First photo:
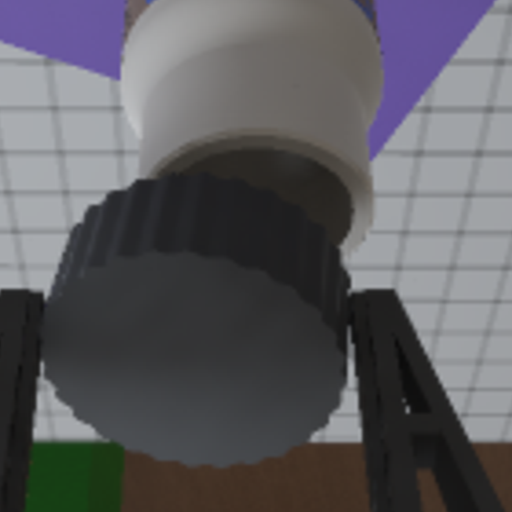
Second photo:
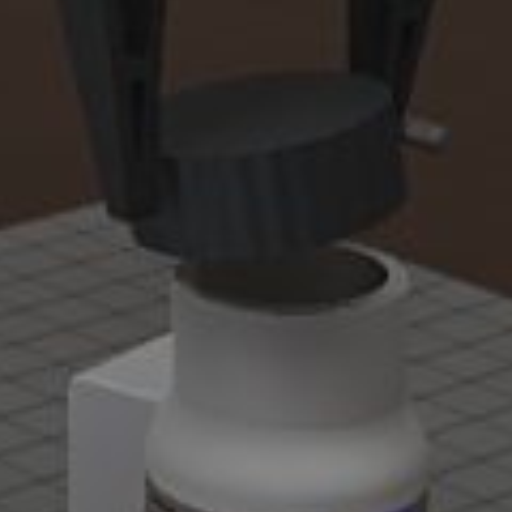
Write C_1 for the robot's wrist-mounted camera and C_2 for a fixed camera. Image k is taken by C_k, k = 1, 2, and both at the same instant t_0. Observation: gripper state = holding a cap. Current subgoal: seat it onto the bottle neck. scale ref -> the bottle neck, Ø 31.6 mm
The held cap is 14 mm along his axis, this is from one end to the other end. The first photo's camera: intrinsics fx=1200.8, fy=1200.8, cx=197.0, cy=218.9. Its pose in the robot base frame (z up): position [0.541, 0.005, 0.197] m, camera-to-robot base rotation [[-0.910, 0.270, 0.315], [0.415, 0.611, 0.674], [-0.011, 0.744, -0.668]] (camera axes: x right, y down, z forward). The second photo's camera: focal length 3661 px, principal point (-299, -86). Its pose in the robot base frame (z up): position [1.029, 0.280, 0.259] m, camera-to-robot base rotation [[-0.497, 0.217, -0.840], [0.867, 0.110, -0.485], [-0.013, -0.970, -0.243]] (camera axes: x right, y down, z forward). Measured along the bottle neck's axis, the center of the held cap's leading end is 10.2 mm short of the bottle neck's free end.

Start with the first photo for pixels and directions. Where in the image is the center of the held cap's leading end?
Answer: (205, 287)

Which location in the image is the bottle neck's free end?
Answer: (255, 217)

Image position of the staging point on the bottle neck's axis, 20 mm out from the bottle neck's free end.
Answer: (258, 340)

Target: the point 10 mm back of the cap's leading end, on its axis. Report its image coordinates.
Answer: (194, 343)

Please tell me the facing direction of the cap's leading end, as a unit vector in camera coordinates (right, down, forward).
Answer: [0.13, -0.64, 0.76]

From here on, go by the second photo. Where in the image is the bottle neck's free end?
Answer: (291, 270)

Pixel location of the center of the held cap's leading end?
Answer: (268, 212)

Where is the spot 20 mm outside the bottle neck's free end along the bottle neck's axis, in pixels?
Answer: (295, 129)

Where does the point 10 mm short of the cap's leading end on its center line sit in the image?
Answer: (256, 141)

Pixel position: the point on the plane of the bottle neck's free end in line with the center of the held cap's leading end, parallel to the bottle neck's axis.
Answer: (266, 284)

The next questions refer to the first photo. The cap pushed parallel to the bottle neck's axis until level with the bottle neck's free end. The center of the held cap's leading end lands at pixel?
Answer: (205, 227)

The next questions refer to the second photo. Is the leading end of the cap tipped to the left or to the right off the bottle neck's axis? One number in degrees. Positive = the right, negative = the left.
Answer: 10

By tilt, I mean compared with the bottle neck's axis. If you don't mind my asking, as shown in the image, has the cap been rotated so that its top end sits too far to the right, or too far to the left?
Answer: Its top end sits 10° too far to the left.

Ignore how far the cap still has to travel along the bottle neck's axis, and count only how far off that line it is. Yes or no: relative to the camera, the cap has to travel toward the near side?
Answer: No

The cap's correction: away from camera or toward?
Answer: Away from the camera.

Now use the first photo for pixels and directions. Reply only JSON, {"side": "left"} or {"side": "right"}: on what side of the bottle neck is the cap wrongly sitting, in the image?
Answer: {"side": "left"}

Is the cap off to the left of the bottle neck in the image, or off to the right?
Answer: It's off to the left.
